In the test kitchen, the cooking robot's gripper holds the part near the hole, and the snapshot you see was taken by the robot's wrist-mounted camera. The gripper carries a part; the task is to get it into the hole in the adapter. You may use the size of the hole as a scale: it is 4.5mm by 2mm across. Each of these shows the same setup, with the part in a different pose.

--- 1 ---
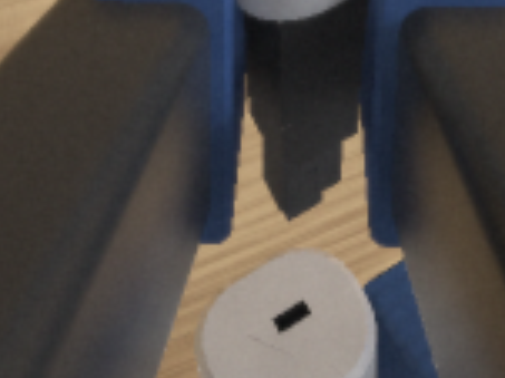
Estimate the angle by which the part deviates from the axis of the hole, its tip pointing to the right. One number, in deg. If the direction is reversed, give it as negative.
-1
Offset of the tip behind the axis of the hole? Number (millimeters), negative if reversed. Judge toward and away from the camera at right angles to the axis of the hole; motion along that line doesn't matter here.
+1.0

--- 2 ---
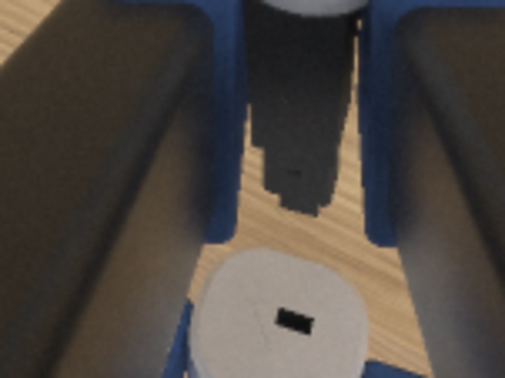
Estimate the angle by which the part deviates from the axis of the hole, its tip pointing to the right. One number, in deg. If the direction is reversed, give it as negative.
+4
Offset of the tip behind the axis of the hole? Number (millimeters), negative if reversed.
+3.9

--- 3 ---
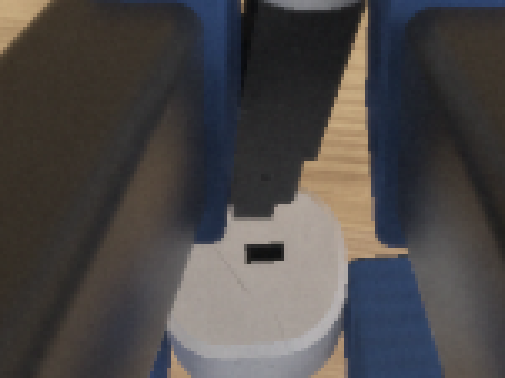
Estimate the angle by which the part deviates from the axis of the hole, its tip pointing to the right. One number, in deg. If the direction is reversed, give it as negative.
-6
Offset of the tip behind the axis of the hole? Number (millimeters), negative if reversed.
+1.5

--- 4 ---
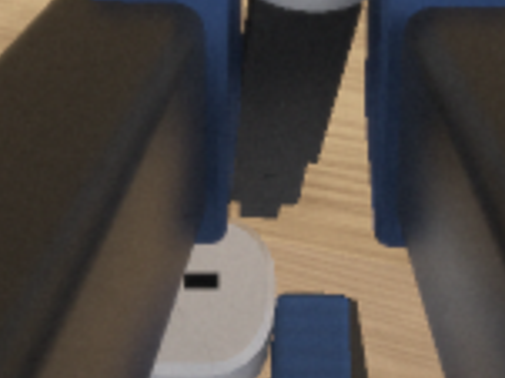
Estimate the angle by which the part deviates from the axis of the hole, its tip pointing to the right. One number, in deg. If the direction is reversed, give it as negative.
-3
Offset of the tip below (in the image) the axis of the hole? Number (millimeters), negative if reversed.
-0.1

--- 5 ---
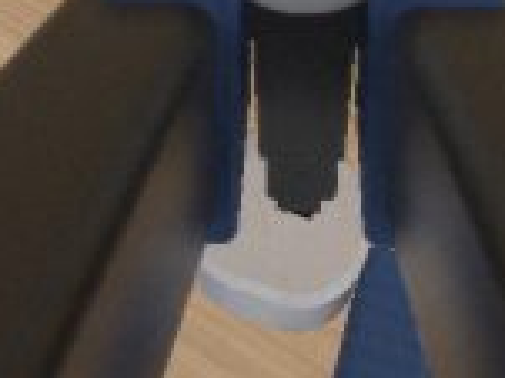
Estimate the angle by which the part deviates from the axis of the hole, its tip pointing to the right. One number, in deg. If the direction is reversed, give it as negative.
+2
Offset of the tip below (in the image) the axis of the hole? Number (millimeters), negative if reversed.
+2.2

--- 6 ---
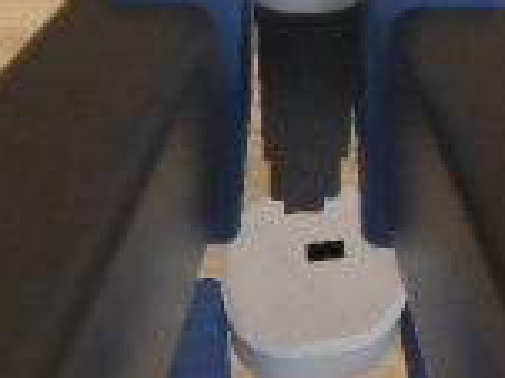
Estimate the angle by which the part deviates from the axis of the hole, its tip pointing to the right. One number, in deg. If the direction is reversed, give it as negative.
0
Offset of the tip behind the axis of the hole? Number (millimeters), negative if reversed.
+1.4

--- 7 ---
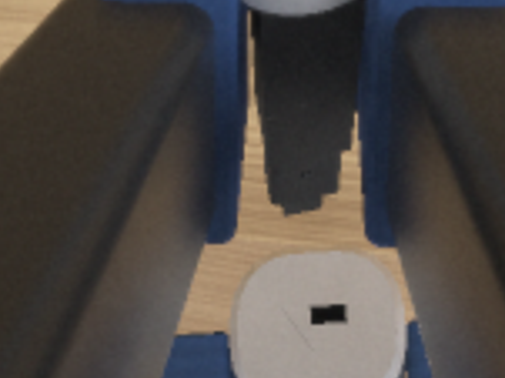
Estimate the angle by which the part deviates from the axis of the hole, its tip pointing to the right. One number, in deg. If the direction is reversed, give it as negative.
-4
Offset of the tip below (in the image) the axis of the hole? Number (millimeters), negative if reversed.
-4.6
